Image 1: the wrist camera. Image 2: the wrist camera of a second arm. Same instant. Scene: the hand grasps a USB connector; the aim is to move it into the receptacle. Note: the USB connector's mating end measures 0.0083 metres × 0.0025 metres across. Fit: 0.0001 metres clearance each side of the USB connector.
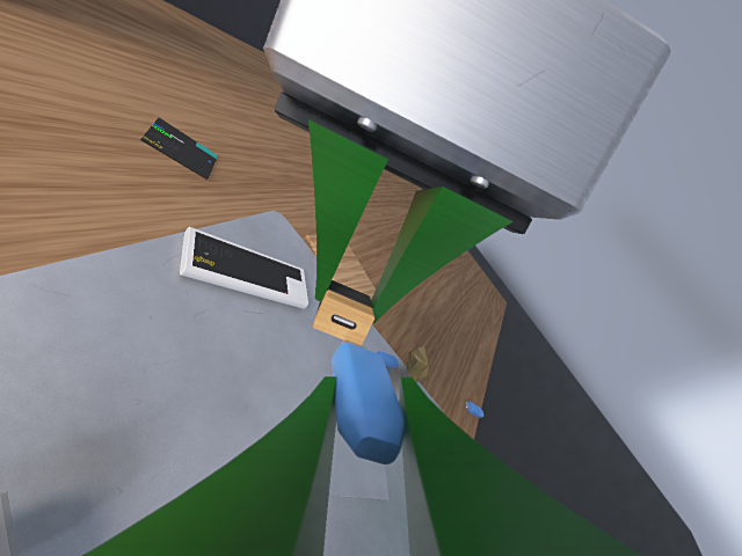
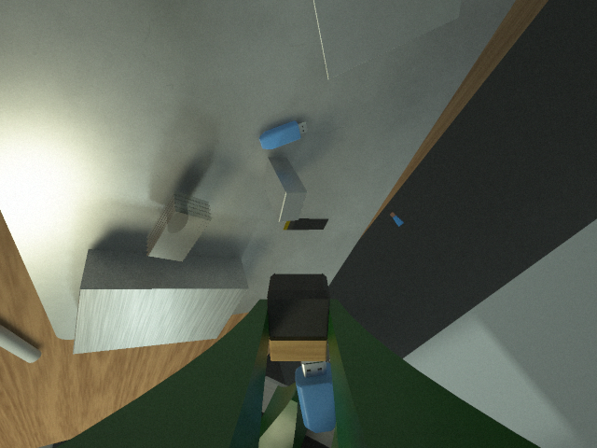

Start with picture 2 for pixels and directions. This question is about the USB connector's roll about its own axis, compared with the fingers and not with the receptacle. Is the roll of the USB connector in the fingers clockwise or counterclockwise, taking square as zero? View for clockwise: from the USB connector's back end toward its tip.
clockwise
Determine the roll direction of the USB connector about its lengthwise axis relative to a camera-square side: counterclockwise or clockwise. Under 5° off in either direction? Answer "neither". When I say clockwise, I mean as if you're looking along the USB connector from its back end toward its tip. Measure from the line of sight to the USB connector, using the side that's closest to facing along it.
neither
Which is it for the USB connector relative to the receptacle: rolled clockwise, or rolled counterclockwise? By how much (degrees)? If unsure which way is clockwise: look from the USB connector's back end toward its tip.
3° clockwise
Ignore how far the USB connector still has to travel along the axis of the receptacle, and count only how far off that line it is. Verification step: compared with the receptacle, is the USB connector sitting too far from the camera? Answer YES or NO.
YES
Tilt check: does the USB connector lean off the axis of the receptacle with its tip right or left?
left
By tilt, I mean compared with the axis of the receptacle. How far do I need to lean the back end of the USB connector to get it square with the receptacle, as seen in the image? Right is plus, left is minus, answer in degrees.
-7°
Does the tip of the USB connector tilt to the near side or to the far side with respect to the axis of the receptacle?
near side
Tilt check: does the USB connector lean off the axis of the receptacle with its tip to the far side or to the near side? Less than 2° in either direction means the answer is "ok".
near side
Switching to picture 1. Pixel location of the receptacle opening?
(343, 322)
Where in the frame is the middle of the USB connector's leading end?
(355, 346)
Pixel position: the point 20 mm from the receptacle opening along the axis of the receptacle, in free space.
(342, 350)
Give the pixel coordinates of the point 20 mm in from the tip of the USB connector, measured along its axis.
(364, 390)
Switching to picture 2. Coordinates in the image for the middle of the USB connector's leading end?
(312, 359)
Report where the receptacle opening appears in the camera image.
(298, 346)
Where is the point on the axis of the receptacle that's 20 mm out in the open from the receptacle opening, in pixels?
(298, 390)
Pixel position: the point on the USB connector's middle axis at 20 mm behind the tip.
(318, 397)
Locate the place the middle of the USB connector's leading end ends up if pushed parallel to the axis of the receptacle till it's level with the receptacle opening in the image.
(313, 340)
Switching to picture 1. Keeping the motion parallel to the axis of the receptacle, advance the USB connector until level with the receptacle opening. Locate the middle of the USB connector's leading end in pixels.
(354, 334)
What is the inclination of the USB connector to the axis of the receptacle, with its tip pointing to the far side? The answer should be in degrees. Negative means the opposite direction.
-5
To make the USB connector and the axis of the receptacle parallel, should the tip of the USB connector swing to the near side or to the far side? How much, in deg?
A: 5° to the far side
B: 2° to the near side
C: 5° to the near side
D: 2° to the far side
A
